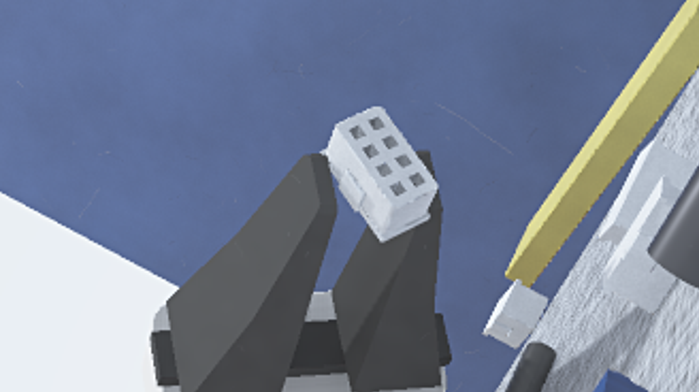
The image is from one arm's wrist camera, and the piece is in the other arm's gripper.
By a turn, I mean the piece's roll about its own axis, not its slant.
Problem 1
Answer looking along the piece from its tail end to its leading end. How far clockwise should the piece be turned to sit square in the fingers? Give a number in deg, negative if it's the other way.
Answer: -24
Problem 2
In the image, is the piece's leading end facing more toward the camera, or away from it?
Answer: Toward
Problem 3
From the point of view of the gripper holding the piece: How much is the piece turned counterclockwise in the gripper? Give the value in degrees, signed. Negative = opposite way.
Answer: -24
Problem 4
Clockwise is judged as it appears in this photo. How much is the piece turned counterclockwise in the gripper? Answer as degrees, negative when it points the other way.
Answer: 24
